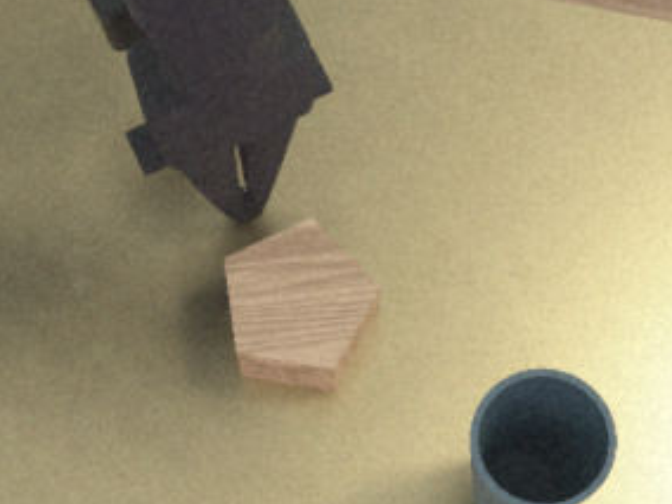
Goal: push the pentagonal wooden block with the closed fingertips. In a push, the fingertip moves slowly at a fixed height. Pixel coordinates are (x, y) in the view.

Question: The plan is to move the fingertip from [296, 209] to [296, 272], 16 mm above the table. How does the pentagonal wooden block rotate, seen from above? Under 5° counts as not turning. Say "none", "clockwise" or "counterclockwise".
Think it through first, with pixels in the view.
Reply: In the view, it goes mostly down.
The center of mass is at [299, 309].
The push's line passes through the center of mass.
Pushing down, through the center of mass, slides it with almost no turn.
Answer: none
